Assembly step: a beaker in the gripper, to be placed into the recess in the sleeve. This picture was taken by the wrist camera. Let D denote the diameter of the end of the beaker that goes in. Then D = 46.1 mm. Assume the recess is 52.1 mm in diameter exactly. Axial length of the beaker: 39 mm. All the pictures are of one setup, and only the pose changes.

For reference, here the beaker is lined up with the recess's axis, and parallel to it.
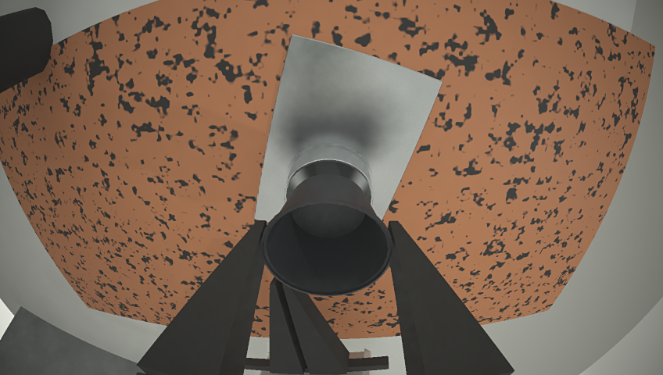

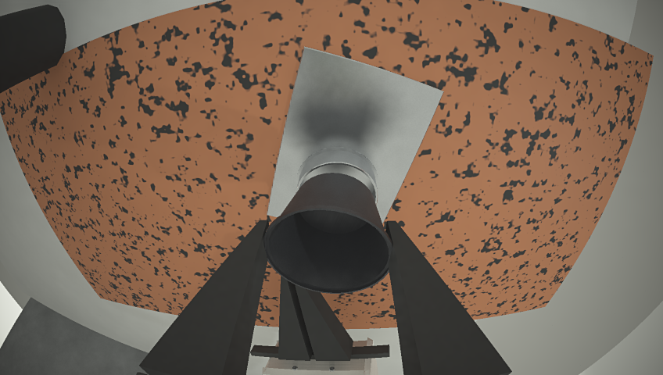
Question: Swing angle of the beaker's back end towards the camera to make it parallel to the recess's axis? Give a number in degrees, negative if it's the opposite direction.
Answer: 4
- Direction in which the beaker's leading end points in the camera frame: [0.09, -0.61, 0.79]

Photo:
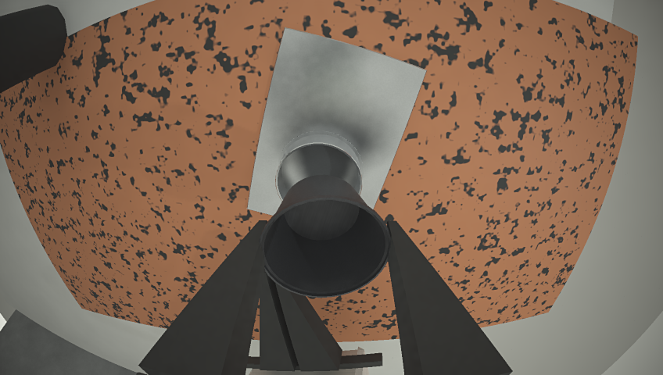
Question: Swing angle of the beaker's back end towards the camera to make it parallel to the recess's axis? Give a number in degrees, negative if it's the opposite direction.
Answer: 1
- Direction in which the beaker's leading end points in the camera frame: [-0.09, -0.49, 0.87]

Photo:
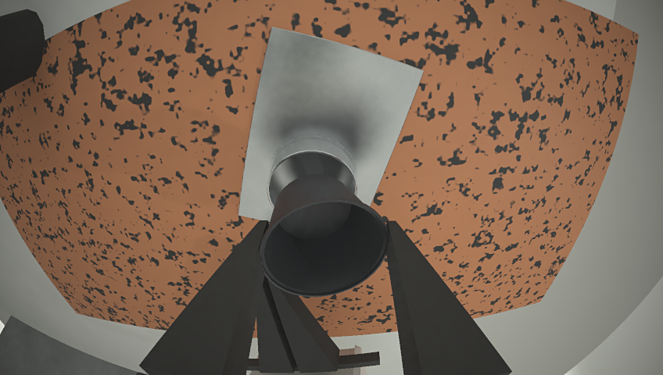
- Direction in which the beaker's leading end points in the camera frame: [-0.21, -0.52, 0.83]

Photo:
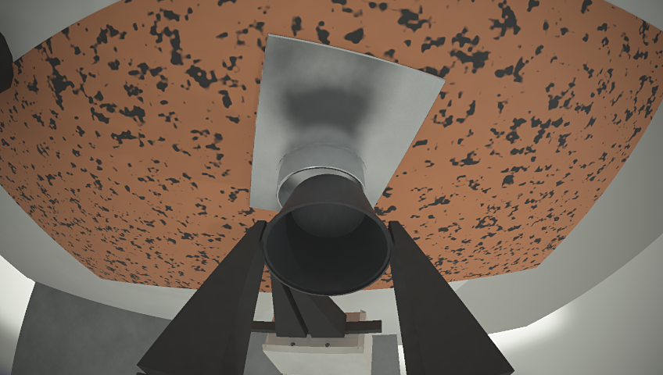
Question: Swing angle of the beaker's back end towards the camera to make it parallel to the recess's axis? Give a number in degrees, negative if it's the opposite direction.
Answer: -17
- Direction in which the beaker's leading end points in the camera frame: [0.00, -0.53, 0.85]

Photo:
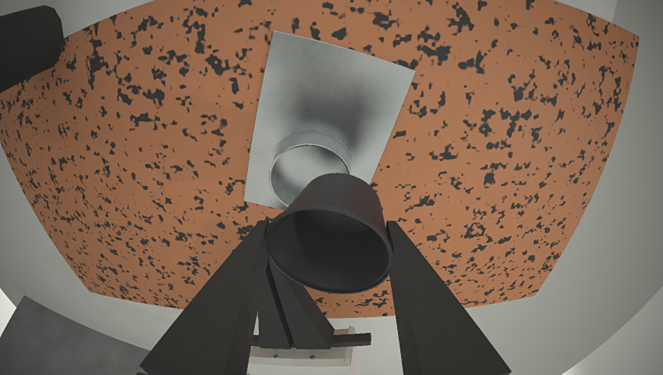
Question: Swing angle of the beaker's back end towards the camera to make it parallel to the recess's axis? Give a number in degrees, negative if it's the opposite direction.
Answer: 4
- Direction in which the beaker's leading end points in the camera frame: [0.18, -0.60, 0.78]

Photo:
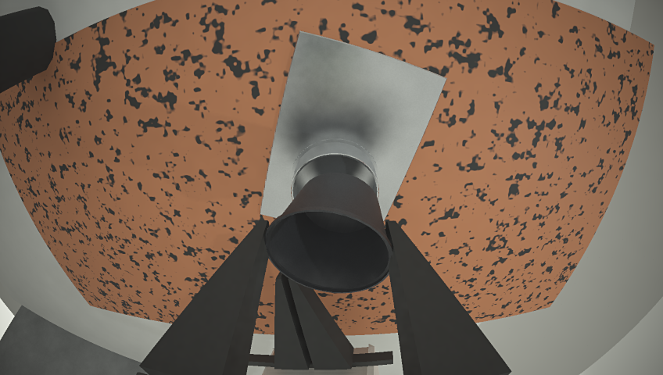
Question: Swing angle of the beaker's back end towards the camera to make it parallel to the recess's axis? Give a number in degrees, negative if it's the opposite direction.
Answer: 7
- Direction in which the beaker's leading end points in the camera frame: [0.15, -0.62, 0.77]
